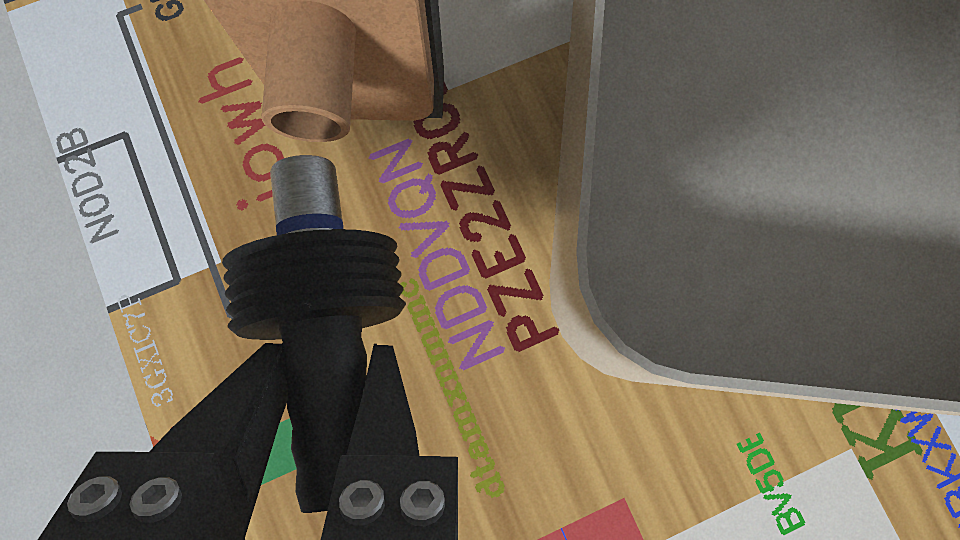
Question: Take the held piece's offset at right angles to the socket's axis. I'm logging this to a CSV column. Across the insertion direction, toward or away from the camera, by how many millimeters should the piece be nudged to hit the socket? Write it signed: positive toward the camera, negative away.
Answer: -5.8
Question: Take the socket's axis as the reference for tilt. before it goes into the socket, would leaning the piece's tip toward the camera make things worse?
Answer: no
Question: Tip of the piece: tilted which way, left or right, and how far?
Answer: 9.6° to the left
